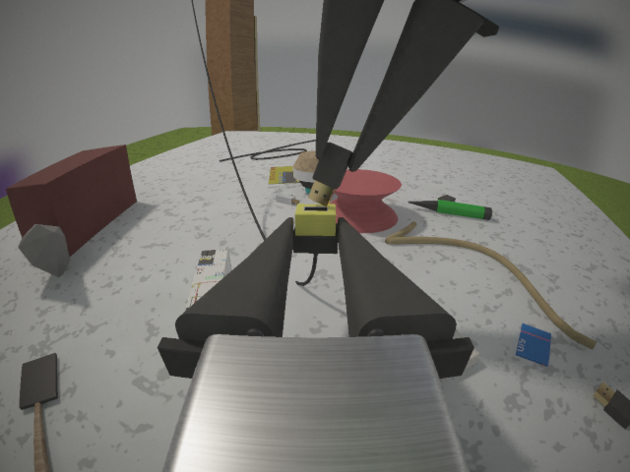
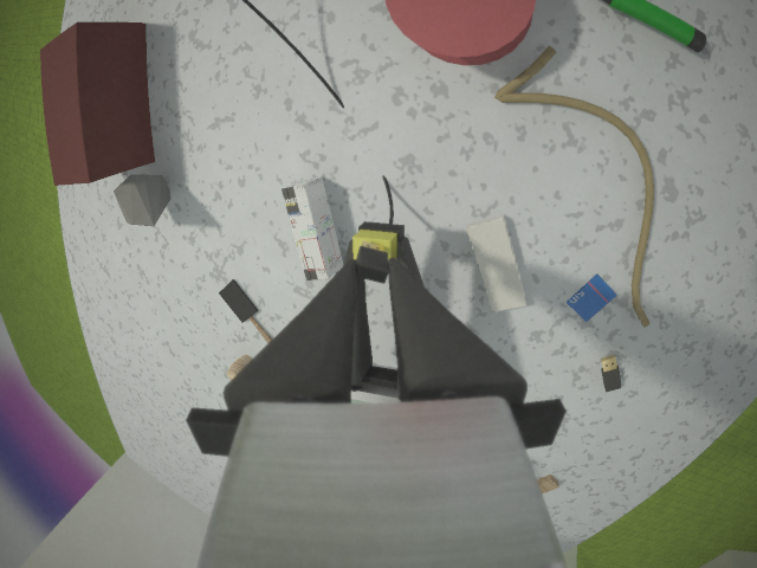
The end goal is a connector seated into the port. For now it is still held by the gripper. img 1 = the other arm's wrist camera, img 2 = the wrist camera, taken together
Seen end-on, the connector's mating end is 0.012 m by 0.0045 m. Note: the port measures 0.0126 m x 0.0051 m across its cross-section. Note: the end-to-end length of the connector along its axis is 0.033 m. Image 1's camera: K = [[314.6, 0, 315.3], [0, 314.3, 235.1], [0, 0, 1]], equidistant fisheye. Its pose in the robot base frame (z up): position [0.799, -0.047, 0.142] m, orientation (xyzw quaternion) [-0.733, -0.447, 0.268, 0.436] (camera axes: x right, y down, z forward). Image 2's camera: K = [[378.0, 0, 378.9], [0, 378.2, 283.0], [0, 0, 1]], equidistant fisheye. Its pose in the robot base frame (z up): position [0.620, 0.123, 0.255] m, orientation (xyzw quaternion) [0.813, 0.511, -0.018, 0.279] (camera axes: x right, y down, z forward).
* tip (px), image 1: (318, 201)
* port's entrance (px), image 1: (315, 208)
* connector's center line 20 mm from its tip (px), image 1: (331, 169)
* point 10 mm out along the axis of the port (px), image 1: (315, 192)
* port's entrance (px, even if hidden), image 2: (371, 251)
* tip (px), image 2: (371, 247)
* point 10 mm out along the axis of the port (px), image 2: (365, 258)
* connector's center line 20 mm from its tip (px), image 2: (372, 261)
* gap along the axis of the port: 2.7 mm
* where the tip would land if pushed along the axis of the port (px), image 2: (373, 245)
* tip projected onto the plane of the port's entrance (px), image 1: (318, 206)

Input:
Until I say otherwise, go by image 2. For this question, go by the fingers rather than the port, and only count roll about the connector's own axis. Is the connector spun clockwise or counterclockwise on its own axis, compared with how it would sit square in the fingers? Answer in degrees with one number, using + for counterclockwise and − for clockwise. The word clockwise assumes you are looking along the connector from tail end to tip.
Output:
-17.0

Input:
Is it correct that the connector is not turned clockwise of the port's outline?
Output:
No

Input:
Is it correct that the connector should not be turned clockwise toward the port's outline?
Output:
Yes

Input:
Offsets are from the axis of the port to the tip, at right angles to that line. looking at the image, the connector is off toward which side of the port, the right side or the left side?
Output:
the right side

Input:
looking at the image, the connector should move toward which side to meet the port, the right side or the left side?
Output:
the left side

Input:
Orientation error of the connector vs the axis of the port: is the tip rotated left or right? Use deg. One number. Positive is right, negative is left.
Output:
-19.8

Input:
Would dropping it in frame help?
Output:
Yes
